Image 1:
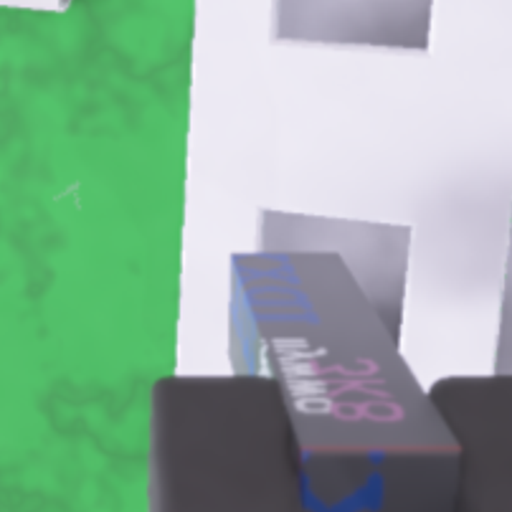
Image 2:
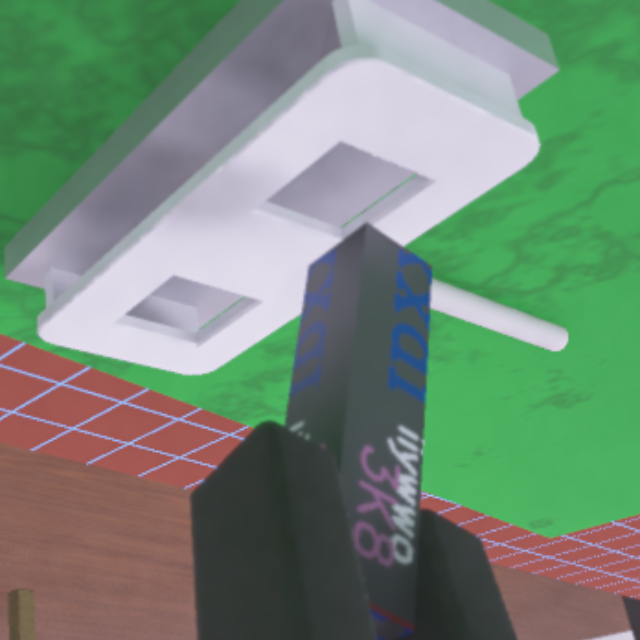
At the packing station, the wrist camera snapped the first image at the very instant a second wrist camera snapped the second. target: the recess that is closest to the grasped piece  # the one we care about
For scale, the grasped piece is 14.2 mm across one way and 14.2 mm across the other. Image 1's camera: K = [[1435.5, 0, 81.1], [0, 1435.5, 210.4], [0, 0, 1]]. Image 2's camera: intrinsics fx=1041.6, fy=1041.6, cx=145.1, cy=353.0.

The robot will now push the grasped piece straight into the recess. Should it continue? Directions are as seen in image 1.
No. Tilt the grasped piece's tail end 19° to the left, pivoting on its tip. Shift the grasped piece 4 mm to the right. Then push it straight in.
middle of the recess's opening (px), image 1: (329, 289)
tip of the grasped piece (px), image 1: (281, 303)
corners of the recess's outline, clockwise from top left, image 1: (261, 209), (411, 227), (397, 370), (252, 348)
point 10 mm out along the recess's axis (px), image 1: (316, 310)
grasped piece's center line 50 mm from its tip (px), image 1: (350, 459)
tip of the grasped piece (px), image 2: (369, 264)
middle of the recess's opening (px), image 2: (342, 197)
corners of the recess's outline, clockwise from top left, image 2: (255, 211), (340, 144), (431, 181), (344, 242)
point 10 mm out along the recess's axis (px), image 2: (352, 247)
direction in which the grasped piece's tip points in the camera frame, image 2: [0.20, -0.78, 0.60]
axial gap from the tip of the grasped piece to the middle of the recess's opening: 11 mm
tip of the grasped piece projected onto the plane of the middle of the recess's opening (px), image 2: (357, 206)
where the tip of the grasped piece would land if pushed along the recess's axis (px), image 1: (298, 279)
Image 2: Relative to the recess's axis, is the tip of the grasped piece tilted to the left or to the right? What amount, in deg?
right, 12°
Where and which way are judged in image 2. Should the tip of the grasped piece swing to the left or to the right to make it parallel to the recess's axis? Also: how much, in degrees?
left, 12°
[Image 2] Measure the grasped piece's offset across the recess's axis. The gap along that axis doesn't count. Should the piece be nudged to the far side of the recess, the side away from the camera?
No
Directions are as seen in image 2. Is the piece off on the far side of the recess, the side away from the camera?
Yes
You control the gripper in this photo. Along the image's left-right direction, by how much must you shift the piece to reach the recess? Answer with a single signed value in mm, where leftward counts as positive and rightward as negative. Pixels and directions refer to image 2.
+2 mm
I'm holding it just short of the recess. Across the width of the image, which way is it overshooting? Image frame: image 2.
To the right.
